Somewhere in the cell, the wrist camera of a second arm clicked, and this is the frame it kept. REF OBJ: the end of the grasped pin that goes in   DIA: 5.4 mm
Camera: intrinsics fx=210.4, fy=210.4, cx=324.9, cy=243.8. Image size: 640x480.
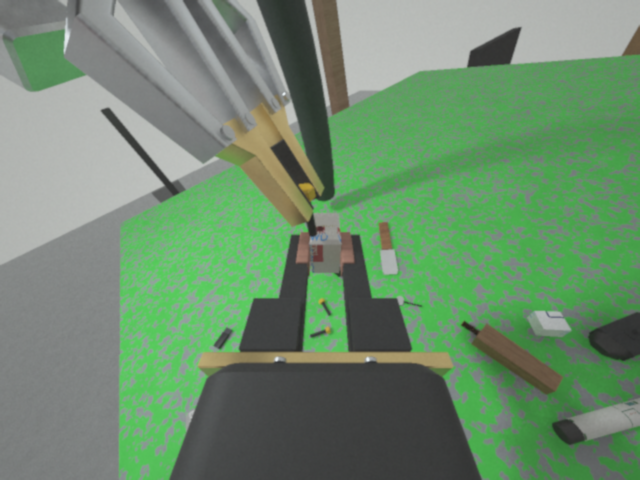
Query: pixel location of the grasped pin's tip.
[313, 234]

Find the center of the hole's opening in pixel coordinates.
[319, 228]

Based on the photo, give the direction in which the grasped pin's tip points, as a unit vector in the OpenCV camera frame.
[0.12, 0.71, 0.69]

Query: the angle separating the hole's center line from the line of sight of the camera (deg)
48

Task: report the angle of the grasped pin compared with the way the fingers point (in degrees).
24

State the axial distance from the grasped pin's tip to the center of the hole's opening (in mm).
5.1

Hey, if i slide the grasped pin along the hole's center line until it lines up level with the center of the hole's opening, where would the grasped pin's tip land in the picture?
[313, 240]

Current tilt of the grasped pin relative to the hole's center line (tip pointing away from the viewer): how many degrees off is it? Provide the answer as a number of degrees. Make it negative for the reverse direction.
-2

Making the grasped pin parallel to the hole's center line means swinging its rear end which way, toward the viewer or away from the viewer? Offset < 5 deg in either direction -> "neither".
neither

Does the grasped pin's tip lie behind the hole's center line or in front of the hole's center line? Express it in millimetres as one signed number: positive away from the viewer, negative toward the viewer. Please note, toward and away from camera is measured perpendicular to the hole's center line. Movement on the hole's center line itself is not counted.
-10.7

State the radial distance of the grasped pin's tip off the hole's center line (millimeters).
11.6
